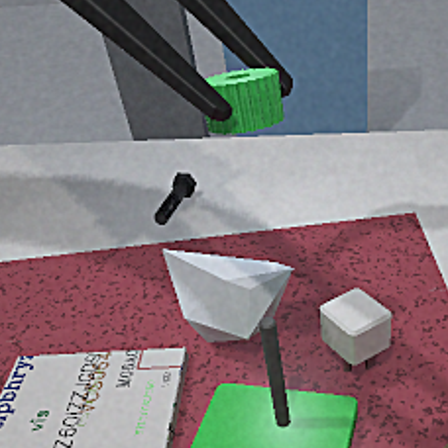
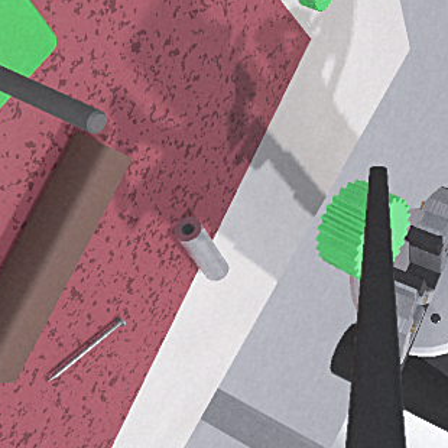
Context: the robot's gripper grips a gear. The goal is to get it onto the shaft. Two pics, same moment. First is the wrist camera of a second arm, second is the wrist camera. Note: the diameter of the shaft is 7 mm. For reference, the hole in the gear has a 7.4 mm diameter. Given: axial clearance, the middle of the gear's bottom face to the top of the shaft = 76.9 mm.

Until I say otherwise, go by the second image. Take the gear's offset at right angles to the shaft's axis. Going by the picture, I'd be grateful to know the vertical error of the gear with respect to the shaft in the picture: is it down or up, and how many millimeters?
Up, 3.3 mm
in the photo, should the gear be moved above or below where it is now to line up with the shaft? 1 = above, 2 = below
2
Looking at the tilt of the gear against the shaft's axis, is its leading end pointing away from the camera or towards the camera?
Away
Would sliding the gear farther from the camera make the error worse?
Yes
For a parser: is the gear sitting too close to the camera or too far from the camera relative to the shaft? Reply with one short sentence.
It is too far from the camera.
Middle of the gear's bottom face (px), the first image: [246, 123]
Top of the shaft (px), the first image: [267, 321]
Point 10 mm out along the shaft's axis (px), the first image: [263, 301]
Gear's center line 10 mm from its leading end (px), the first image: [239, 85]
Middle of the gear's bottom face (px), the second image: [345, 221]
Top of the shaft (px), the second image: [98, 123]
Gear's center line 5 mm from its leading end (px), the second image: [360, 229]
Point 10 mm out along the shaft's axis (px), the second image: [126, 135]
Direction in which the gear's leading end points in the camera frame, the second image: [-0.81, -0.38, 0.44]
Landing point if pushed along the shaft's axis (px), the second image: [111, 116]
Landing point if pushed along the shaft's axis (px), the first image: [276, 325]
